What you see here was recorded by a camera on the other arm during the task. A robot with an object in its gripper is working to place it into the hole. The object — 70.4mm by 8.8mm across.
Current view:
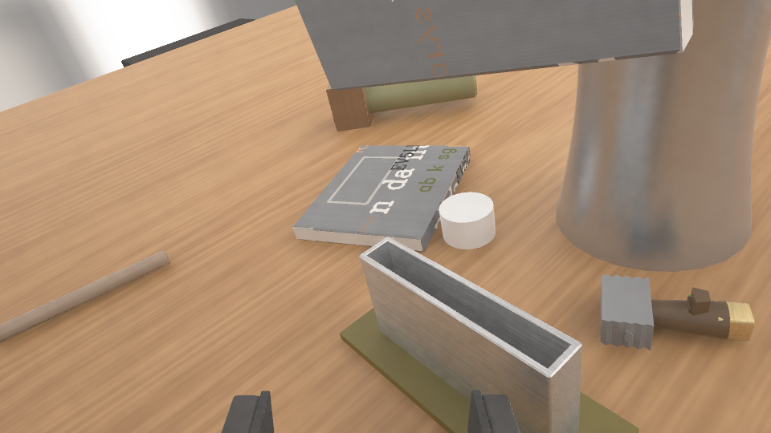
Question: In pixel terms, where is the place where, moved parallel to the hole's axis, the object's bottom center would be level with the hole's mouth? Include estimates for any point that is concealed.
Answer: [498, 324]
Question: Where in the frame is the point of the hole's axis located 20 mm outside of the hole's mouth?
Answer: [443, 238]
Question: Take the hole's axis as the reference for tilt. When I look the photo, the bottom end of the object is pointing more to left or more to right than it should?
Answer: right
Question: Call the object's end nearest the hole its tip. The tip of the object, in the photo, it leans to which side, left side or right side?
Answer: right
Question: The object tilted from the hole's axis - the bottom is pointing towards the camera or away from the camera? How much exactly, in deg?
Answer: 1° towards
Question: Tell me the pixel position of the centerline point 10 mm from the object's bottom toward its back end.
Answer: [460, 16]
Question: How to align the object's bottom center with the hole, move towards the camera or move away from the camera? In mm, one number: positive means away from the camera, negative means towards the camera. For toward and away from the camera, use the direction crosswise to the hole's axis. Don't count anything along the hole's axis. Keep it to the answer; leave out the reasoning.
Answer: 14.1
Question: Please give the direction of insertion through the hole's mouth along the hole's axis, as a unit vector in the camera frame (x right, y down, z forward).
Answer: [0.20, 0.82, 0.54]
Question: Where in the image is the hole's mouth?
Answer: [452, 292]
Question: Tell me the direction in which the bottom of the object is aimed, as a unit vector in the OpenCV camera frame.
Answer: [0.34, 0.80, 0.49]
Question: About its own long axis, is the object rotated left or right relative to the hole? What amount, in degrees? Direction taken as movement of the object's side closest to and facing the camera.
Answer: 13° right
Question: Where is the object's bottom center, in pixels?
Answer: [474, 68]
